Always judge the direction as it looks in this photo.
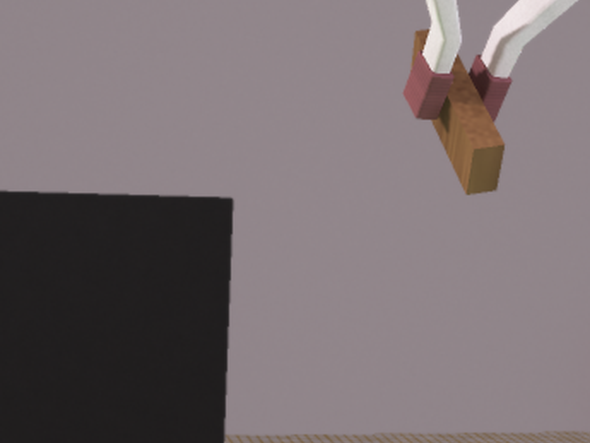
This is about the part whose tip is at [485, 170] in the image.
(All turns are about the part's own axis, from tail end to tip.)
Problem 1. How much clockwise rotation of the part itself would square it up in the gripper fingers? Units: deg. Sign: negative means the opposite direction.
14
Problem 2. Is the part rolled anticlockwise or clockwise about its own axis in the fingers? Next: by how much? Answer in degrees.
Anticlockwise, 14°
